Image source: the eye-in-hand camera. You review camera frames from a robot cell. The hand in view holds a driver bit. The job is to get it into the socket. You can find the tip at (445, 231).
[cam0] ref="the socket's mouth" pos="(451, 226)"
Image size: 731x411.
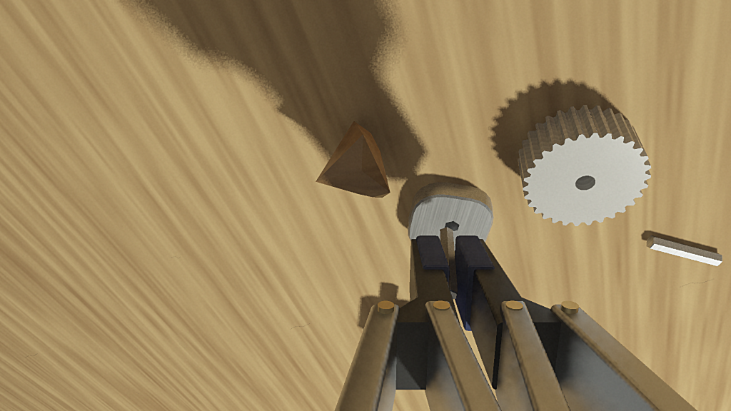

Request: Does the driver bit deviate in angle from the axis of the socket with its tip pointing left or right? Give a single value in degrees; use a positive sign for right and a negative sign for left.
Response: -2

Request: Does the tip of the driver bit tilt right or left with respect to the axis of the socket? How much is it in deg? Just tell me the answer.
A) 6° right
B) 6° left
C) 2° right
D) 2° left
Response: D

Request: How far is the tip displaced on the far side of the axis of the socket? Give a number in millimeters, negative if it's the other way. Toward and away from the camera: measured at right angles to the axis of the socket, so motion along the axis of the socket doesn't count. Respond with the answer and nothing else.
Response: -8.7

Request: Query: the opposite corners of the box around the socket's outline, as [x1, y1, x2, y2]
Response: [444, 221, 459, 231]

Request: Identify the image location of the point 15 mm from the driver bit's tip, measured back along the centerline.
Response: (447, 259)

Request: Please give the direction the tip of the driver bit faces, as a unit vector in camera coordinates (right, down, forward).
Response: [0.07, -0.67, 0.74]

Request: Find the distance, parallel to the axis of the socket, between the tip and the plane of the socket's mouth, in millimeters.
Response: 11.9 mm

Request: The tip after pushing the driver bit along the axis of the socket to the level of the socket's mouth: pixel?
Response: (445, 211)

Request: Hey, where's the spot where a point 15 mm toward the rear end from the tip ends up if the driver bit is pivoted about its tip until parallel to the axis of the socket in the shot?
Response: (446, 259)
